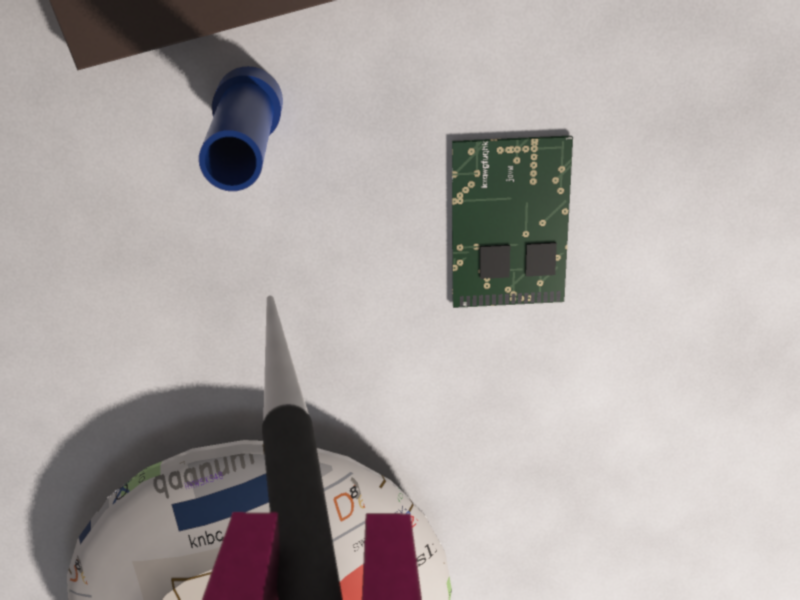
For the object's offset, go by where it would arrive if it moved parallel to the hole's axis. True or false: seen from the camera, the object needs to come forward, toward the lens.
True
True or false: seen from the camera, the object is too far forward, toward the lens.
False
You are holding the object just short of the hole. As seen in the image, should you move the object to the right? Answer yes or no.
No
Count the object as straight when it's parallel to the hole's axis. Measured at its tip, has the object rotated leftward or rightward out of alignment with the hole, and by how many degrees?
Leftward, 7°
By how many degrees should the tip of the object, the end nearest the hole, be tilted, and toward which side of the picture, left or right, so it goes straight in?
7° to the right
